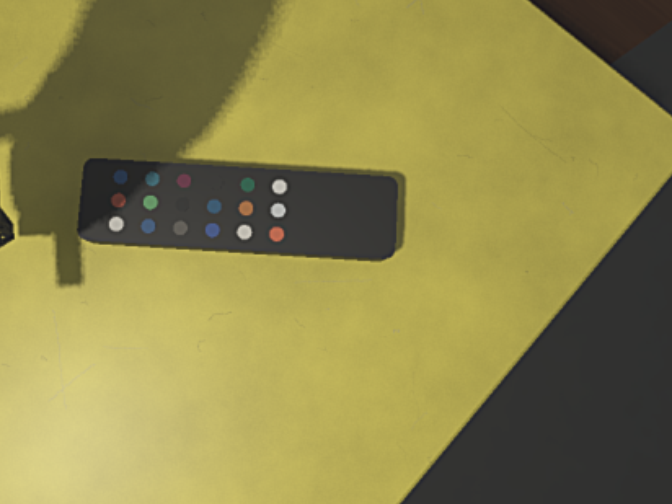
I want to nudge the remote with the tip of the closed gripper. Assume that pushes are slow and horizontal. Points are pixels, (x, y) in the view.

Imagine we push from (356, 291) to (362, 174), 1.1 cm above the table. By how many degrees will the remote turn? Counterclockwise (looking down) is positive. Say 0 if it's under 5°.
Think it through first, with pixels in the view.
In the view, it goes mostly up.
The center of mass is at (238, 210).
The push's line passes right of the center of mass.
Pushing up, right of the center of mass, turns it counterclockwise.
Answer: 27
